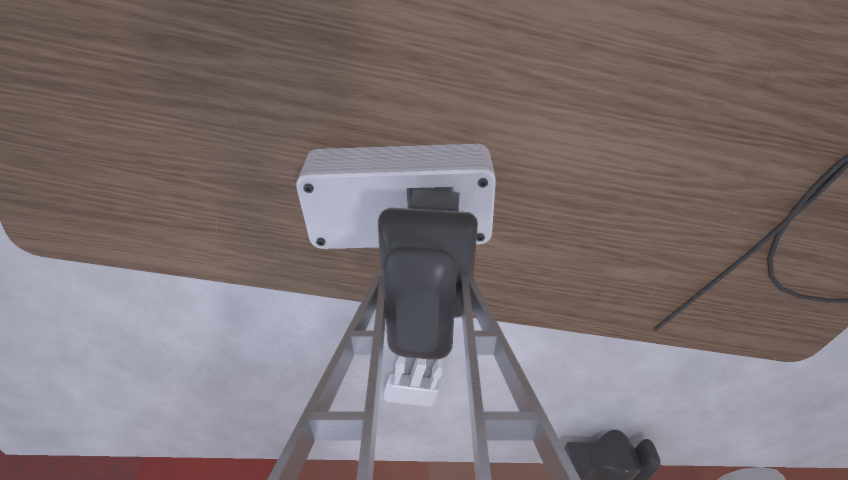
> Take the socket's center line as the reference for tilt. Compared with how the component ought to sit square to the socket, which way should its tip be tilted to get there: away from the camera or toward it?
Toward it
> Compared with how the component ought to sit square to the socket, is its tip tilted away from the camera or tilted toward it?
Away from the camera
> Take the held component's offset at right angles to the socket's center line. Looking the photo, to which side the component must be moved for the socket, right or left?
Left
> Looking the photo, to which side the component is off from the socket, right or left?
Right
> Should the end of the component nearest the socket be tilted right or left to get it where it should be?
left
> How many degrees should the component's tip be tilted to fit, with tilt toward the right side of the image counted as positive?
-6.0°
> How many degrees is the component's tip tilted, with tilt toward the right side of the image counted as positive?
6.0°
